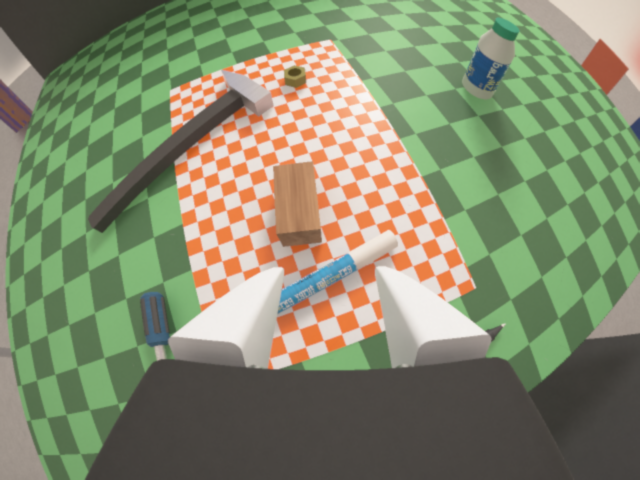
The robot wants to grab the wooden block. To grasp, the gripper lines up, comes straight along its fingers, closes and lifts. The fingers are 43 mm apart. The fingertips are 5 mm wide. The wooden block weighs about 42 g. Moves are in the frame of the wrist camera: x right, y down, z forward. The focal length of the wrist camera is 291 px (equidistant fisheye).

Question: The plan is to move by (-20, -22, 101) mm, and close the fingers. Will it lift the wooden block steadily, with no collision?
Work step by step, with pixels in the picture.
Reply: Open fingertips: (275, 231) and (327, 230)
Their height above the table: 17 mm
Way in: clear.
The fingers overlap it by 15 mm from their tips.
Width at the pads: 34 mm
Once gripped, the pads press on it head-on.
Weight: about 42 g
Center of mass: (297, 204)
The pads can hold that.
Answer: Yes

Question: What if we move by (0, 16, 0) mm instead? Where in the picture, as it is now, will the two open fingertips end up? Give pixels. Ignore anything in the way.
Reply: (283, 305) and (373, 304)

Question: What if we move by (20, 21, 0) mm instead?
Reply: (326, 315) and (414, 312)

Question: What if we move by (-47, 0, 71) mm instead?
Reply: (233, 260) and (290, 260)

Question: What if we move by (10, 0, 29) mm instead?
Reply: (308, 266) and (383, 265)

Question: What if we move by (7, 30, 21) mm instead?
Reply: (302, 321) and (379, 320)

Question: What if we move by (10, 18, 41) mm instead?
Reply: (308, 292) and (377, 291)

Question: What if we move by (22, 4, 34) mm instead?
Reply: (327, 272) and (399, 271)

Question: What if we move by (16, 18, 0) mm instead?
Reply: (316, 309) and (405, 307)
